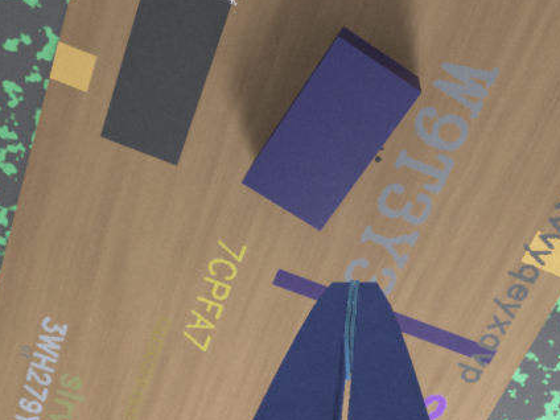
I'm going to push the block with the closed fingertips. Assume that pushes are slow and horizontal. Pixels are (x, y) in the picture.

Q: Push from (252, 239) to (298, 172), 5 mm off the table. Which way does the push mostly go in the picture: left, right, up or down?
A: up

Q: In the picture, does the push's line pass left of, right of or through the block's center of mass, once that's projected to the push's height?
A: Through it

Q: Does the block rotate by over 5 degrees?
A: No
